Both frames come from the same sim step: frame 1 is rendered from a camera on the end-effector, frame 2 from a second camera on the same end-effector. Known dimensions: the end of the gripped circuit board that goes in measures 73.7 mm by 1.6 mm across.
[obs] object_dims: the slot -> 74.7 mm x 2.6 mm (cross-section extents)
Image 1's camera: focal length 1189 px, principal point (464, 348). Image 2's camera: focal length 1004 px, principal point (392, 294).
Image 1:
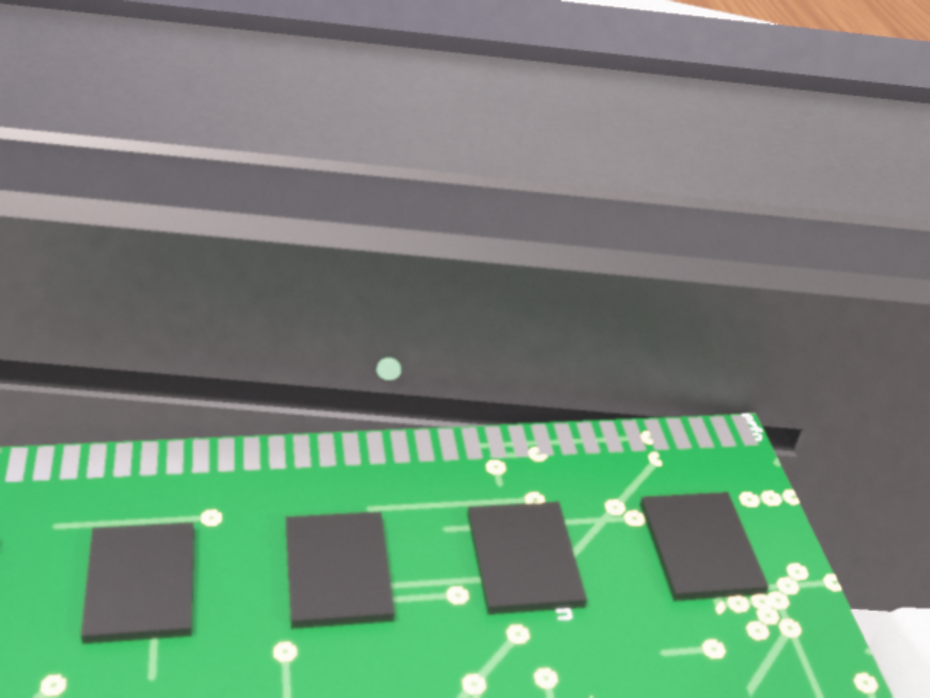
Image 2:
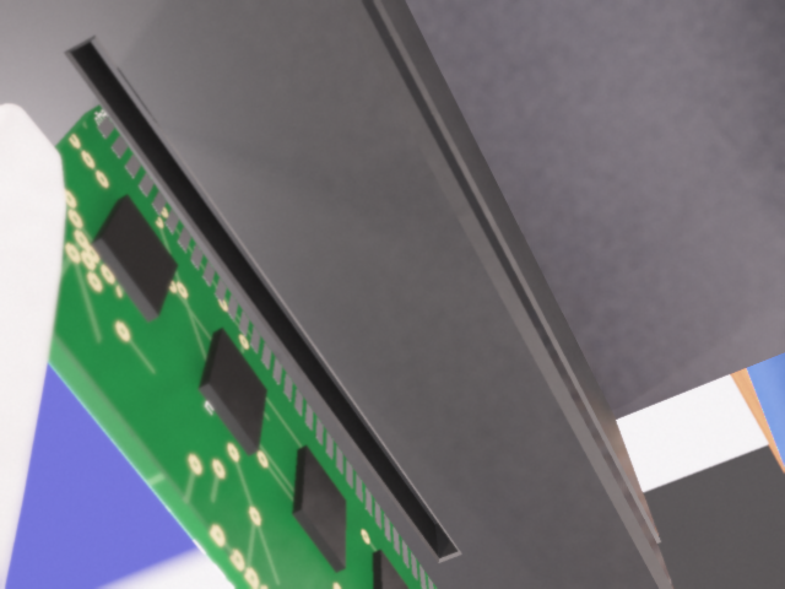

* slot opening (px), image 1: (385, 407)
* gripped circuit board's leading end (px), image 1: (335, 437)
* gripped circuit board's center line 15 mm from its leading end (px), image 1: (349, 580)
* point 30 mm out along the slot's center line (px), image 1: (362, 690)
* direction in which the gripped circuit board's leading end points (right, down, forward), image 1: [-0.15, -0.65, 0.75]
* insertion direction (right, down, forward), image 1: [0.00, -0.60, 0.80]
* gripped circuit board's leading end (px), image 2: (309, 416)
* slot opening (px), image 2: (300, 350)
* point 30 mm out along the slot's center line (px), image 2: (296, 580)
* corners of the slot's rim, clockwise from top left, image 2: (73, 59), (98, 46), (456, 550), (437, 558)
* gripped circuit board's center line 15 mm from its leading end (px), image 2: (303, 507)
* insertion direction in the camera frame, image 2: [-0.06, -0.57, 0.82]
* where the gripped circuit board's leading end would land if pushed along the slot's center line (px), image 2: (309, 380)
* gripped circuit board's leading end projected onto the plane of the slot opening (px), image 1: (340, 393)
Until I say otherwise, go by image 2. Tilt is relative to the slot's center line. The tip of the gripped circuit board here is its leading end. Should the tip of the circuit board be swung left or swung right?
It should be swung left.
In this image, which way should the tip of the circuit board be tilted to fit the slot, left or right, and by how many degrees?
Left, 2 degrees
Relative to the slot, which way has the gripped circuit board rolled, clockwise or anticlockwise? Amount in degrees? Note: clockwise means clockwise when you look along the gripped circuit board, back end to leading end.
2° anticlockwise
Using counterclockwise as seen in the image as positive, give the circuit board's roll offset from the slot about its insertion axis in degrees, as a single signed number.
2
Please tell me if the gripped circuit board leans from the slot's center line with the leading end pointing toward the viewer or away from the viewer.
away
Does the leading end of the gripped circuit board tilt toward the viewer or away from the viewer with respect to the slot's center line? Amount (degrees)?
9° away
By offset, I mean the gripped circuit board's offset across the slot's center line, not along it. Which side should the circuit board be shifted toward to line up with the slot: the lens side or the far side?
the lens side
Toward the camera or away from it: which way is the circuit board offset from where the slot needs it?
Away
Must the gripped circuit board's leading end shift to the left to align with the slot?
yes
